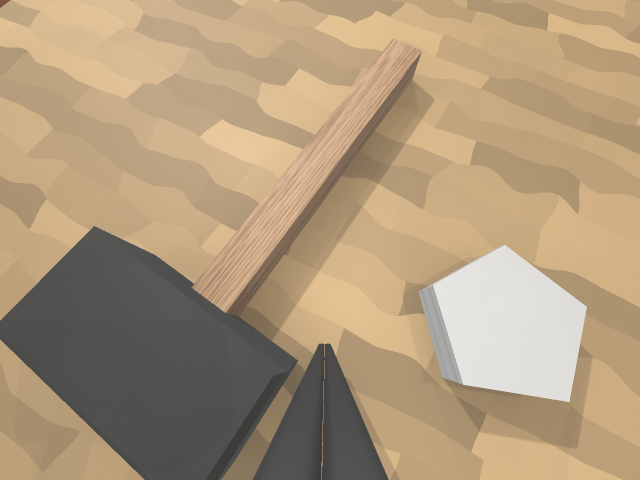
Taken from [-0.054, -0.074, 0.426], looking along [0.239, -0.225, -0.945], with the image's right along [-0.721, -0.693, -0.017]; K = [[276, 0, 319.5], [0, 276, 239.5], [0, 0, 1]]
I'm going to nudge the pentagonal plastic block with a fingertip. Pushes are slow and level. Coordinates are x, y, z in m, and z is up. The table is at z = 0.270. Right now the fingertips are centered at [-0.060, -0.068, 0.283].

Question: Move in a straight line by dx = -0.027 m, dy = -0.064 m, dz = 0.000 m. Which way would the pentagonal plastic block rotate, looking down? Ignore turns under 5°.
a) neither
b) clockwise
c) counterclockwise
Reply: b

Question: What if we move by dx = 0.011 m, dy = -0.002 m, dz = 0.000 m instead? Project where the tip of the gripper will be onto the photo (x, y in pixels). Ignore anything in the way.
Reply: [312, 332]
